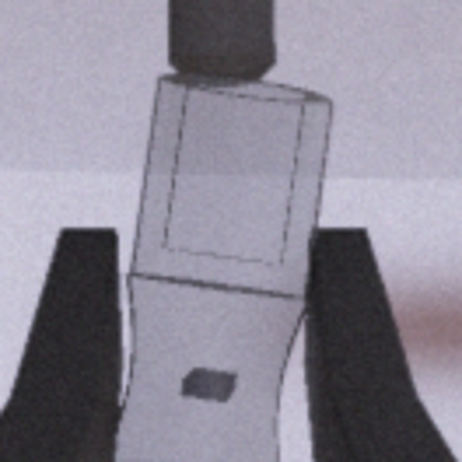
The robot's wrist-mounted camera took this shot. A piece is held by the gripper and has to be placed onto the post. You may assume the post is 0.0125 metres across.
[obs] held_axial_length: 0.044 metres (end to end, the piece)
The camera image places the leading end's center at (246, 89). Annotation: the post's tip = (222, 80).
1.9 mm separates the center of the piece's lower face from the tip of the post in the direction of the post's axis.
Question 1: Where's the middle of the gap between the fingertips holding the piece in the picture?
(213, 299)
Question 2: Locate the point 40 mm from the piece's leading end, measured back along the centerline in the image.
(196, 445)
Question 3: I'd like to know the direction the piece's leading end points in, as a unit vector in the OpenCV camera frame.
[0.14, -0.99, 0.04]
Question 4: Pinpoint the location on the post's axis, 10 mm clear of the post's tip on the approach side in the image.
(222, 166)
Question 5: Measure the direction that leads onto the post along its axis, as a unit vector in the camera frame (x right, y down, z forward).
[0.00, -0.99, 0.11]
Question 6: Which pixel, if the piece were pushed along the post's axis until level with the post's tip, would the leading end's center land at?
(245, 72)
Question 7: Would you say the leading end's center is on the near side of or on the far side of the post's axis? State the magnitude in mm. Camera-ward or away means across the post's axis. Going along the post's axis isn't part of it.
near side, 5.0 mm
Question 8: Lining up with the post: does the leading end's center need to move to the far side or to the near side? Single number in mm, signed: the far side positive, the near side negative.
5.0
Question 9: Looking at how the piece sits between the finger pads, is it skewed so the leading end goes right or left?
right
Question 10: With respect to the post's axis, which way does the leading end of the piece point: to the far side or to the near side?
near side
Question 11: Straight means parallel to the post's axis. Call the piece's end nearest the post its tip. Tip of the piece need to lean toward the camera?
No
